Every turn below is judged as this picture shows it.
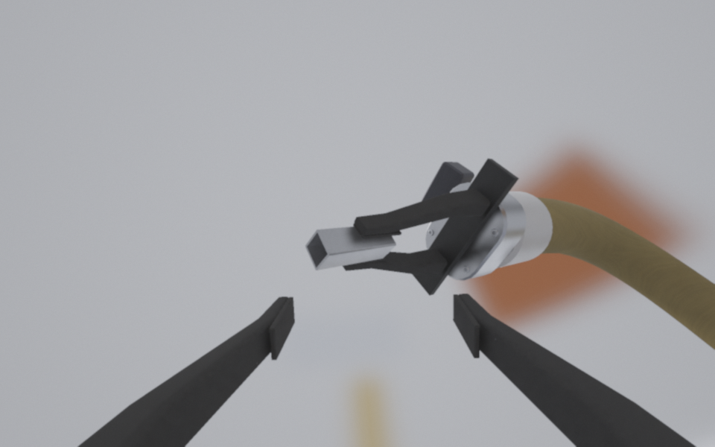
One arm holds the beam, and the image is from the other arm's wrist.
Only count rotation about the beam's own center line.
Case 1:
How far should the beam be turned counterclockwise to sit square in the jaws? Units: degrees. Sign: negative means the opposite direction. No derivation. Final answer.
13.8
